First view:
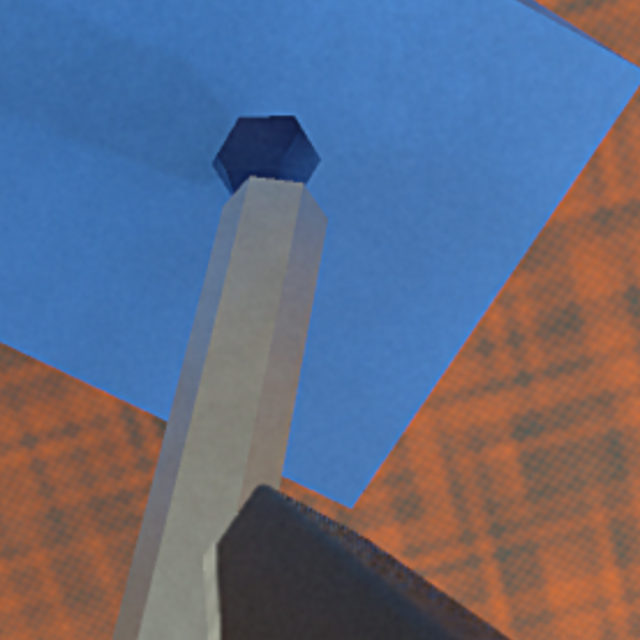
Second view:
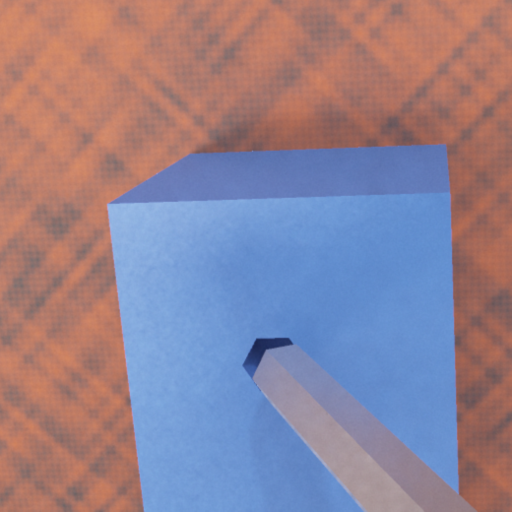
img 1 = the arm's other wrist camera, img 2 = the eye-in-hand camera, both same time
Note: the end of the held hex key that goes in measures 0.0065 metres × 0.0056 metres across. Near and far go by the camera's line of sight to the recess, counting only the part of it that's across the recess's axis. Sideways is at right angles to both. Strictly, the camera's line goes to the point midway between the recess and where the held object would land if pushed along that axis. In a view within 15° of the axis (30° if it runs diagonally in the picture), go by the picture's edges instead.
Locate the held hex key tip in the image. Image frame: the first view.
(276, 208)
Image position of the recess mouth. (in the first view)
(266, 162)
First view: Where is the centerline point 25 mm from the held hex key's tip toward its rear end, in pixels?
(200, 554)
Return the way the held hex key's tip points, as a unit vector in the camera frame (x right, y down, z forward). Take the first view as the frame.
[0.26, -0.68, 0.68]
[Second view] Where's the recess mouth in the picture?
(274, 364)
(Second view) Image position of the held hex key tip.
(281, 371)
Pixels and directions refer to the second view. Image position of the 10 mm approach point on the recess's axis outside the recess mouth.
(257, 404)
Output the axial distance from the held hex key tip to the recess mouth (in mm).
4.0 mm
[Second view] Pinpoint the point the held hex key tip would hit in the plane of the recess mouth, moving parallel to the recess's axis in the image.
(287, 356)
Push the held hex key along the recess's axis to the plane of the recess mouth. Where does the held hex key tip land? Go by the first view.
(267, 187)
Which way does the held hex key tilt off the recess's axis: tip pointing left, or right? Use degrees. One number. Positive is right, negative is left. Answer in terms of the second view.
-27
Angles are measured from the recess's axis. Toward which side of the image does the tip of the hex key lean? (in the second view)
Left
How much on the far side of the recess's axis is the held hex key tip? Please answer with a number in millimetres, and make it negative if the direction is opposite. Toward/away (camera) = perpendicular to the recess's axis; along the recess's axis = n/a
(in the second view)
-1.5
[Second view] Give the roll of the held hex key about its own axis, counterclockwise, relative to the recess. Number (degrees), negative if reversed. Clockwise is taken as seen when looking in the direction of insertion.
-2
